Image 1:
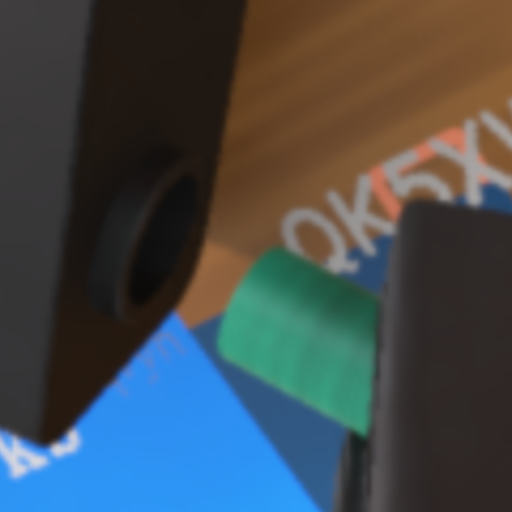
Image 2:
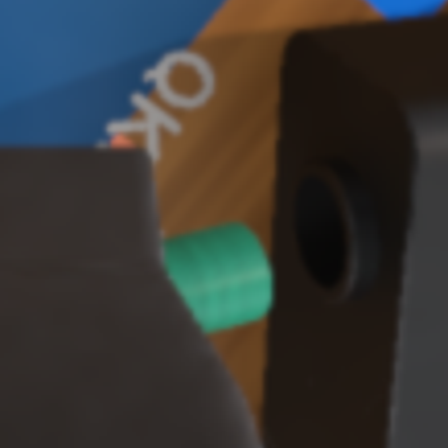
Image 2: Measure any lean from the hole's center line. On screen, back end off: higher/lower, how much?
Lower, 4°
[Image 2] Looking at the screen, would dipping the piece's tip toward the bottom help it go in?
Yes
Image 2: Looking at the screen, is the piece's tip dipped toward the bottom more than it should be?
No
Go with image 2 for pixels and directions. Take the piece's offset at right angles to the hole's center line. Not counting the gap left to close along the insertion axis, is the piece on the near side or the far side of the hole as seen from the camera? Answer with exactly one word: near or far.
near
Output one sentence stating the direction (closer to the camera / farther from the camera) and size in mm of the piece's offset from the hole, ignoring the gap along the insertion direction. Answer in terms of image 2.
The piece is 3.1 mm closer to the camera.
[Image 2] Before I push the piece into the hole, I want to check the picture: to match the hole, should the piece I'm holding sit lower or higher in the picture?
higher
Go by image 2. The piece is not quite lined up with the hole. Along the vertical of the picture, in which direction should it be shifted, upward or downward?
Upward
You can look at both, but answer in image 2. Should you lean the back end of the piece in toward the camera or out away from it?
away
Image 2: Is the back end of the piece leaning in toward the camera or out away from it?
toward
